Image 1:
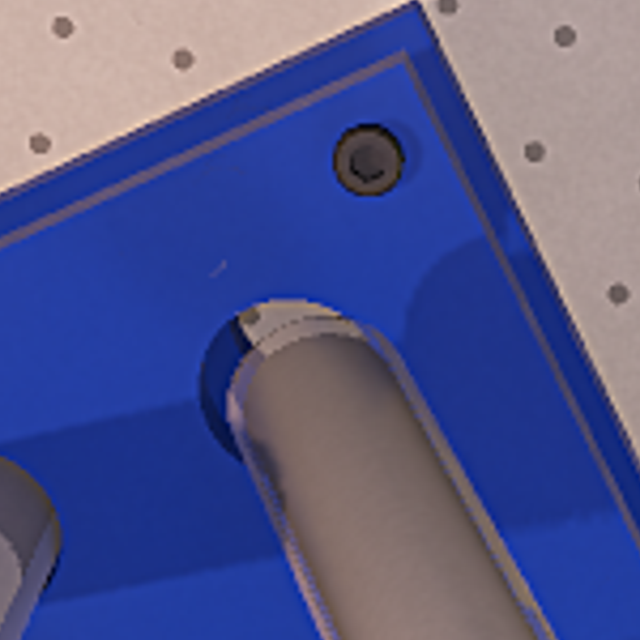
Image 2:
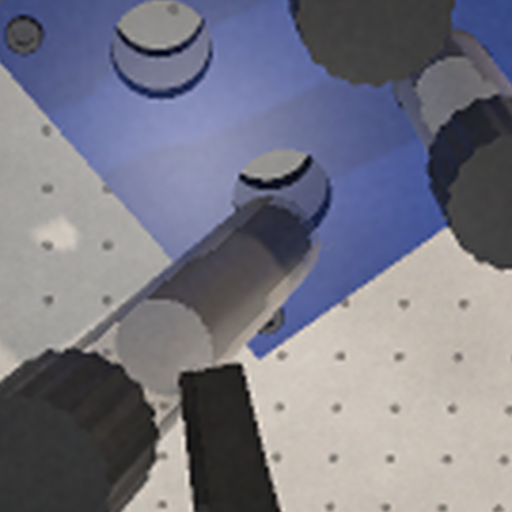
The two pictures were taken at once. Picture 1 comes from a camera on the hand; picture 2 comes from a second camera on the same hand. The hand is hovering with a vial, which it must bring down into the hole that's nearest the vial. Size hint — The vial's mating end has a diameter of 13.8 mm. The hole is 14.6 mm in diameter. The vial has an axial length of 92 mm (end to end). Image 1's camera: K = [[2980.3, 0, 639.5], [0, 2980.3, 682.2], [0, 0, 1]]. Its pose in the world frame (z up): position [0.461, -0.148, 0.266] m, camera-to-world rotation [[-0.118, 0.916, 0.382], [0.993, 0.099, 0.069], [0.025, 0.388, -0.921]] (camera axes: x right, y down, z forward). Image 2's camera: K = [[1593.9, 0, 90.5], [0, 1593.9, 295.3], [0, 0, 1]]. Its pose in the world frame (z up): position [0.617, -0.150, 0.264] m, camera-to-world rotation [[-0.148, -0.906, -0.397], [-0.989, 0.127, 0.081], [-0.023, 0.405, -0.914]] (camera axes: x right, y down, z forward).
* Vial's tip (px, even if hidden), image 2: [274, 241]
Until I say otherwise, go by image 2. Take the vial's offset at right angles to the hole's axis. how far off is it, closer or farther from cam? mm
farther, 2.8 mm
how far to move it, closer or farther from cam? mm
closer, 2.8 mm
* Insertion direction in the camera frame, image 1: [-0.03, -0.39, 0.92]
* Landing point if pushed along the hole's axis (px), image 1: [324, 356]
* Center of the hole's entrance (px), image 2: [282, 196]
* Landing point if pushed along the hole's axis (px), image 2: [268, 217]
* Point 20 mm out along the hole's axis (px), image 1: [269, 472]
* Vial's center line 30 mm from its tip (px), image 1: [418, 601]
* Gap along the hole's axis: 9.6 mm
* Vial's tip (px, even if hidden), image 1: [315, 392]
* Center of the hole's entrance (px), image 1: [292, 390]
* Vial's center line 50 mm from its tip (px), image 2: [165, 345]
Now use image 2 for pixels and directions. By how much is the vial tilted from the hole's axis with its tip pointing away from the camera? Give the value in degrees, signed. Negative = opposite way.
+12
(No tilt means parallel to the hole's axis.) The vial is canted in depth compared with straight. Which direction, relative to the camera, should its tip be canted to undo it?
Toward the camera
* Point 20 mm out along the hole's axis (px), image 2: [295, 247]
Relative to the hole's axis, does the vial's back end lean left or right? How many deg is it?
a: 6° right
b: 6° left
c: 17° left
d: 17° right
c
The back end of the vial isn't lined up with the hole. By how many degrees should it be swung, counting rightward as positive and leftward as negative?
+17°
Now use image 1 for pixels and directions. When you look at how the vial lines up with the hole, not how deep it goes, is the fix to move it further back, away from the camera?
Yes
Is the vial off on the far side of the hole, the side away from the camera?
No
